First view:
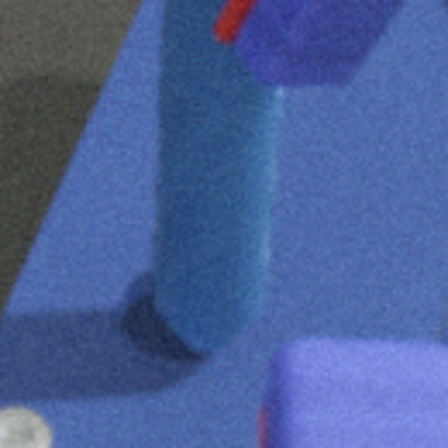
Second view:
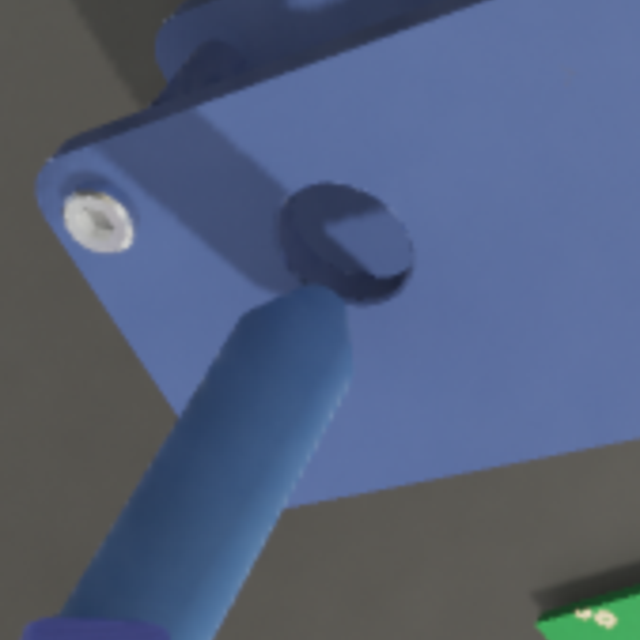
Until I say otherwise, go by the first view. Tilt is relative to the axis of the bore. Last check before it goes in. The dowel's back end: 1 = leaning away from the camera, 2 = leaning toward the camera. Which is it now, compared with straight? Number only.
2
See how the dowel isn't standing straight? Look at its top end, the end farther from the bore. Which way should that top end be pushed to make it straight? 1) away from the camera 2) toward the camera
1
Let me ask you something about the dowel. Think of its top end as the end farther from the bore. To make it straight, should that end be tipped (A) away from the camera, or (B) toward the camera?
A
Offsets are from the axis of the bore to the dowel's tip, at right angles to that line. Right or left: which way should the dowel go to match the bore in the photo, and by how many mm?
Left, 2.2 mm
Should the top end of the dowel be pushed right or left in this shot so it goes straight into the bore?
Left.
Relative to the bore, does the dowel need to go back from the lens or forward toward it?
Back from the lens, 4.0 mm.
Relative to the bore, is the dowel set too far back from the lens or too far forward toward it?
Too far forward toward the lens, 4.0 mm.
